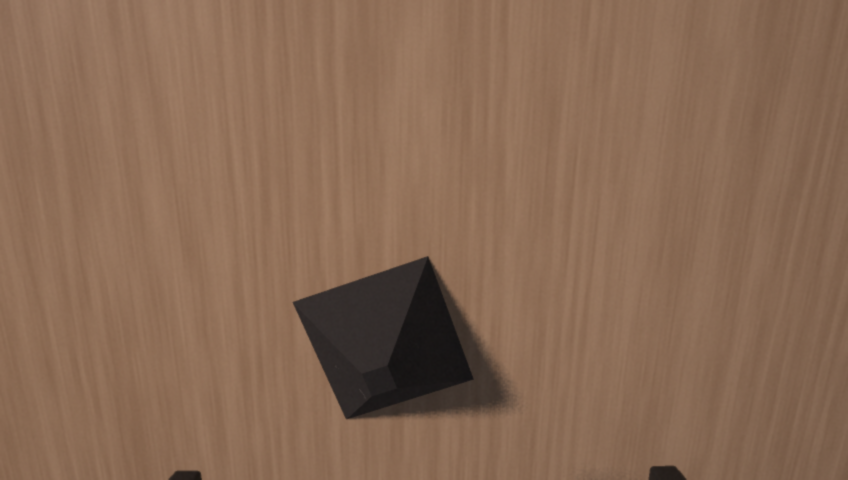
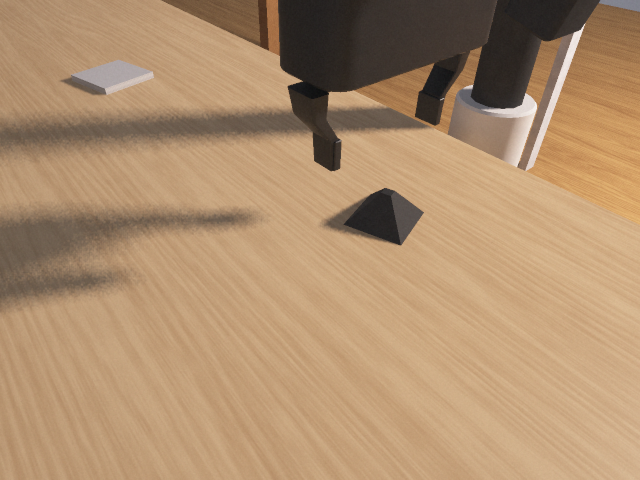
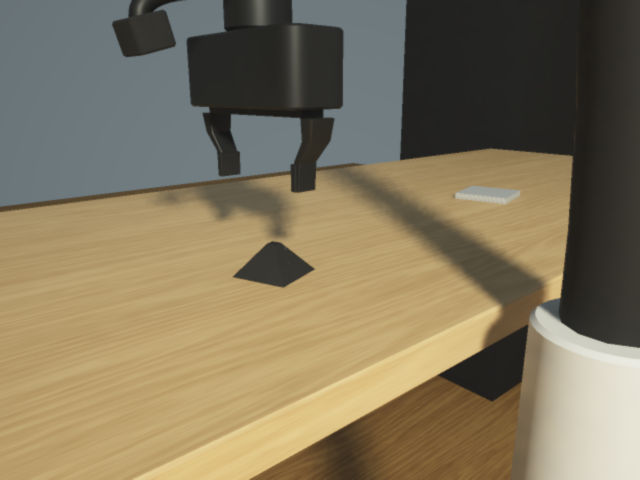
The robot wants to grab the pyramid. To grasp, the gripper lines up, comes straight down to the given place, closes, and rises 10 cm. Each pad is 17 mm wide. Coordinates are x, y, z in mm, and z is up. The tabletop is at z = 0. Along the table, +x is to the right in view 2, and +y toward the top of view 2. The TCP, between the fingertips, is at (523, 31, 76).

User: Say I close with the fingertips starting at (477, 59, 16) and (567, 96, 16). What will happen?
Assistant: The fingers miss it, and close on air.
